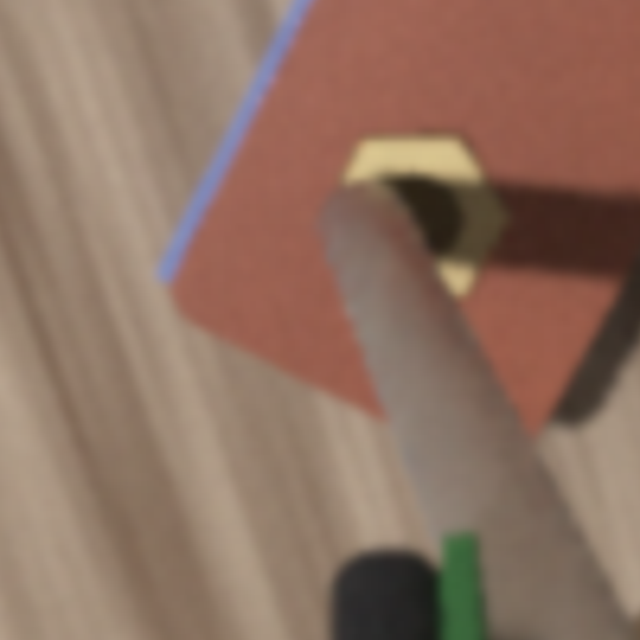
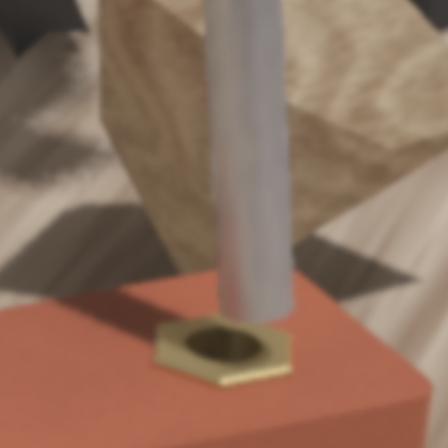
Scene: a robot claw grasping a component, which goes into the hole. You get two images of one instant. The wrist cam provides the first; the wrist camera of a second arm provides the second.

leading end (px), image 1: (363, 224)
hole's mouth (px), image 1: (414, 219)
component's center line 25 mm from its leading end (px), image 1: (393, 289)
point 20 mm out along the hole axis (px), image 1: (406, 273)
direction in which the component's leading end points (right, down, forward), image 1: [-0.16, -0.29, 0.94]
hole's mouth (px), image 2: (223, 344)
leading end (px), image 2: (256, 309)
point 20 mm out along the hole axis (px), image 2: (238, 168)
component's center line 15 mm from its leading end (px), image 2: (250, 170)
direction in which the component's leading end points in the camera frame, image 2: [0.11, 0.88, 0.45]
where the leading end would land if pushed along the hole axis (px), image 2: (251, 358)
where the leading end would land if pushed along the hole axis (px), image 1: (366, 210)

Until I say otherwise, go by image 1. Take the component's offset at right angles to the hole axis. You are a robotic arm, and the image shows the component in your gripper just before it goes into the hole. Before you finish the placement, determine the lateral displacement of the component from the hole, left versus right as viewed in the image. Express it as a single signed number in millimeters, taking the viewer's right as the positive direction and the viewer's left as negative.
-4 mm

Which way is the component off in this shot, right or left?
It's off to the left.

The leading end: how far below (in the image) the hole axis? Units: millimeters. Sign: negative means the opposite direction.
-1

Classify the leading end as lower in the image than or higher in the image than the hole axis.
higher

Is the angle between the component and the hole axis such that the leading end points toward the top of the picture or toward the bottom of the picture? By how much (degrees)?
1° down

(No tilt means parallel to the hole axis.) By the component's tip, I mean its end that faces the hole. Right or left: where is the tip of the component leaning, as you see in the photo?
left

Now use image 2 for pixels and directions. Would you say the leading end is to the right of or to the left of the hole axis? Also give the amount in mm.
3 mm right
